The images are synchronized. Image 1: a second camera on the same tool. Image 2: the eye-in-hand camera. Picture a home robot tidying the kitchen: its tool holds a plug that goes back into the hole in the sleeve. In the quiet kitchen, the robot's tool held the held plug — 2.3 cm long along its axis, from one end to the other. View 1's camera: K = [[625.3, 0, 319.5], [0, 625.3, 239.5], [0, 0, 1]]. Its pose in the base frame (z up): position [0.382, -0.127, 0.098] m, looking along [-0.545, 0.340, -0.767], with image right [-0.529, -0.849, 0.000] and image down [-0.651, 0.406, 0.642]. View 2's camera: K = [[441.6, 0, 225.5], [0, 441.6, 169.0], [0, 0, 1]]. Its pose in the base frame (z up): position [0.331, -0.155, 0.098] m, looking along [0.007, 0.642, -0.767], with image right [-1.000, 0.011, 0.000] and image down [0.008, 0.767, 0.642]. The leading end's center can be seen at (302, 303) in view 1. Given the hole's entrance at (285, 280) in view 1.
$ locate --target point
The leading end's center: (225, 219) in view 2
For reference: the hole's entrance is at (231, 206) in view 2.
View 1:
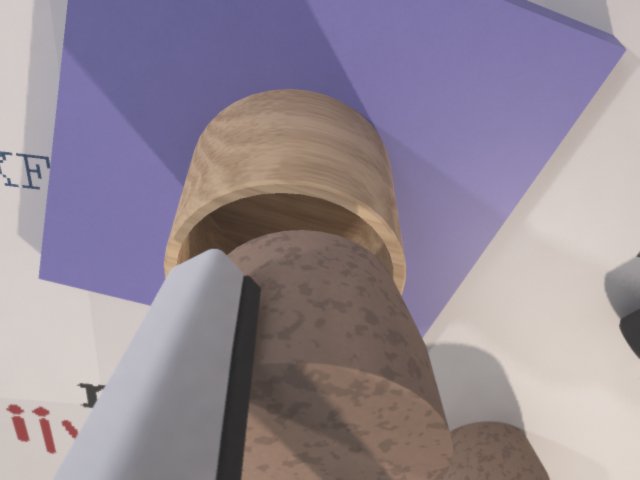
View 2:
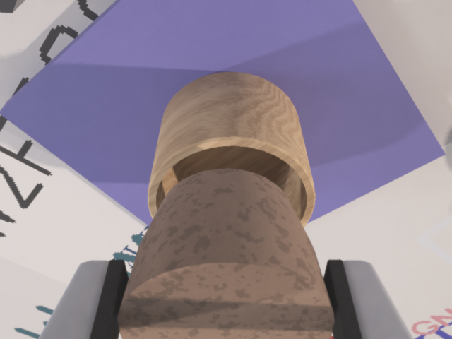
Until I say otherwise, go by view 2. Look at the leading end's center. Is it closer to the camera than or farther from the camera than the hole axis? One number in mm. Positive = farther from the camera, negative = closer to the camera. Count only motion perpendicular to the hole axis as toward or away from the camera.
-3.9

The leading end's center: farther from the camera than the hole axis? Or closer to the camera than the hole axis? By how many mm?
3.9 mm closer

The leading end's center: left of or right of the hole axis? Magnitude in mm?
1.1 mm left

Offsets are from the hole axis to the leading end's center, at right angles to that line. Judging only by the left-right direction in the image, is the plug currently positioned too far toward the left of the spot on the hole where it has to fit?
Yes

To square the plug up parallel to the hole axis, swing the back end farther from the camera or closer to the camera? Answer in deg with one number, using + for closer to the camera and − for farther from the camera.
0
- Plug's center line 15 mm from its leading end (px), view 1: (299, 396)
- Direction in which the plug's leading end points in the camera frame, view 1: [0.00, -0.64, 0.77]
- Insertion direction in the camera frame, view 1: [0.00, -0.64, 0.77]
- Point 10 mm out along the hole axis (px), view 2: (231, 242)
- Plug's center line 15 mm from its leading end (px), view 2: (225, 284)
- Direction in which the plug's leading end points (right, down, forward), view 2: [0.00, -0.64, 0.77]
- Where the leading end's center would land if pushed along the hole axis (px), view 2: (225, 192)
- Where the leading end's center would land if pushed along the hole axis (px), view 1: (303, 265)
